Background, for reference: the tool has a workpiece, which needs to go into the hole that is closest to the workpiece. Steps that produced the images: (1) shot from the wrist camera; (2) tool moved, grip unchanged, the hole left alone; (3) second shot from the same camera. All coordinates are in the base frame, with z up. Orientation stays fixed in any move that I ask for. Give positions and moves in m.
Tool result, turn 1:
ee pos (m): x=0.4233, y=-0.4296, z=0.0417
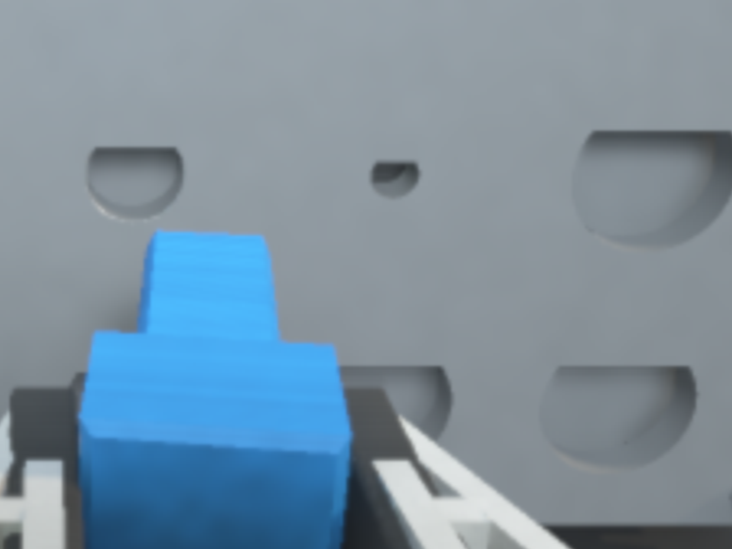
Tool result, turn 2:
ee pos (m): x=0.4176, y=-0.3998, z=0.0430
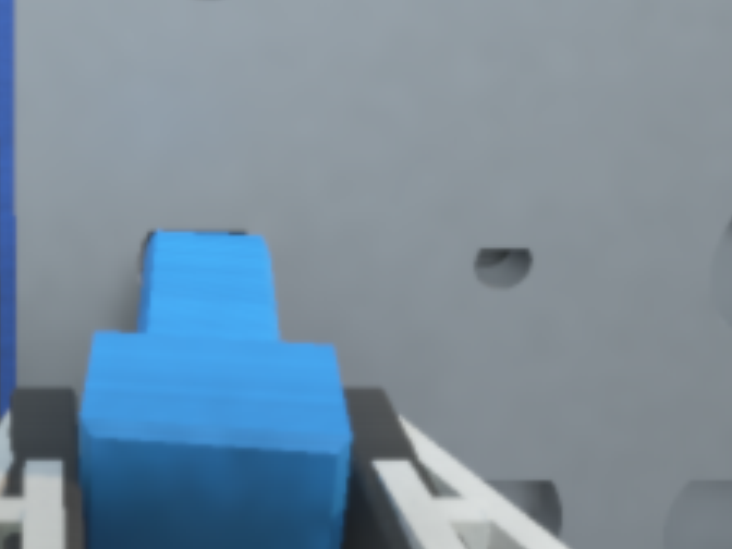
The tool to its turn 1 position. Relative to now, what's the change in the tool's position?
x=0.0057, y=-0.0298, z=-0.0013
